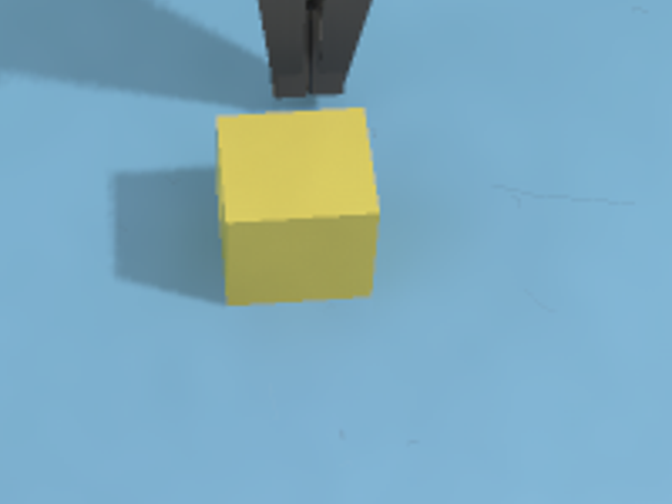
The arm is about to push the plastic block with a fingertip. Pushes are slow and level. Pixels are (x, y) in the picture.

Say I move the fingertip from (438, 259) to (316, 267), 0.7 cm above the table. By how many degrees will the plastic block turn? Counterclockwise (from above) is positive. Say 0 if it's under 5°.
-17

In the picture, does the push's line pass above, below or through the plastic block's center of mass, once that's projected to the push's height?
Below it

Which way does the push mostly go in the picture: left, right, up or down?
left
